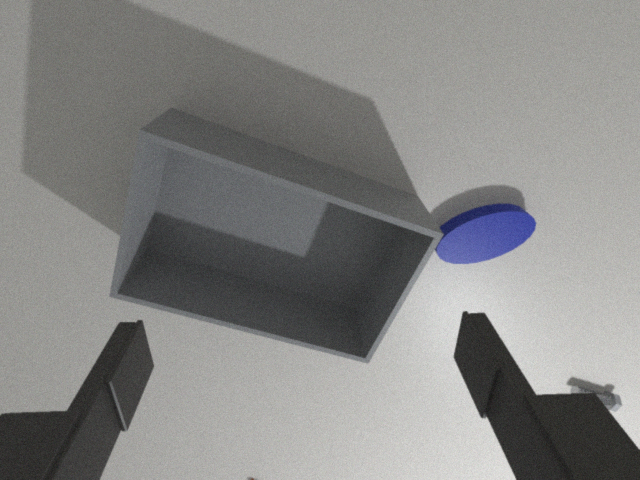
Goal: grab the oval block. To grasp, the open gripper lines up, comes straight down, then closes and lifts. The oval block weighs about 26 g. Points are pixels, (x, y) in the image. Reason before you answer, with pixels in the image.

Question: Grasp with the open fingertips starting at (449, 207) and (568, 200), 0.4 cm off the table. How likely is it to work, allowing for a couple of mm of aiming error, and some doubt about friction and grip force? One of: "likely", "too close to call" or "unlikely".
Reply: Way in: clear.
The fingers overlap it by 1.0 cm from their tips.
They only catch its edge, so the first finger pushes it aside.
Answer: unlikely
